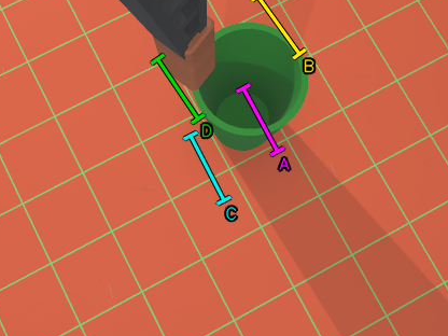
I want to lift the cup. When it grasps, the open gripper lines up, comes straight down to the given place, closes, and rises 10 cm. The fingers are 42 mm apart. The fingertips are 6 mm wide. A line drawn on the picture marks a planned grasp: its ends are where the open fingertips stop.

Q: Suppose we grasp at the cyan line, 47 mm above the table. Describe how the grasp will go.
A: The fingers miss it, and close on air.
